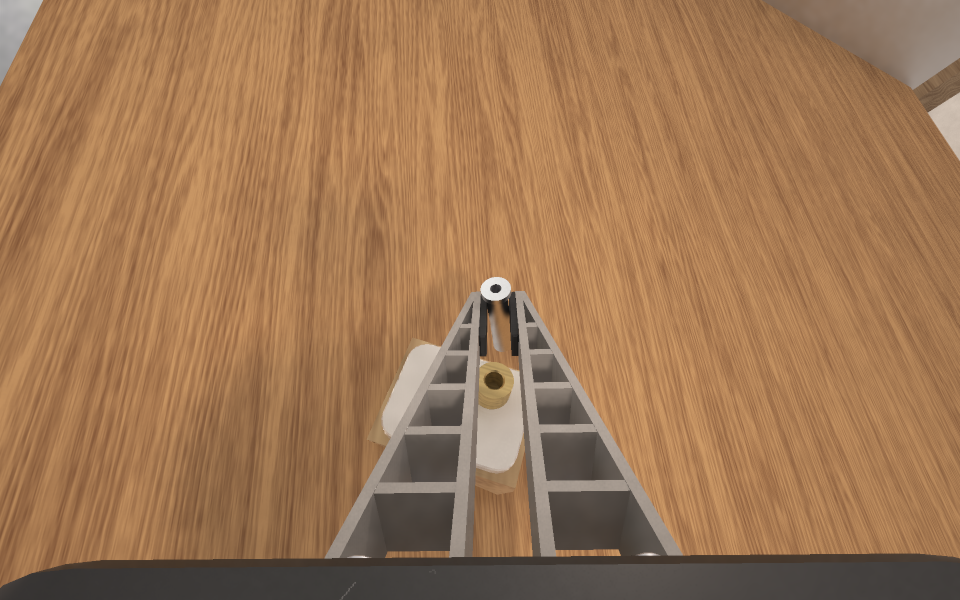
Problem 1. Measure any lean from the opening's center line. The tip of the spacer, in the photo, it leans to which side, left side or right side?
right

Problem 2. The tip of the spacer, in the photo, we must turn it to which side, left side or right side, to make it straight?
left

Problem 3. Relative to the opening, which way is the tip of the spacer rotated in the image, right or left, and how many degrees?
Right, 12 degrees
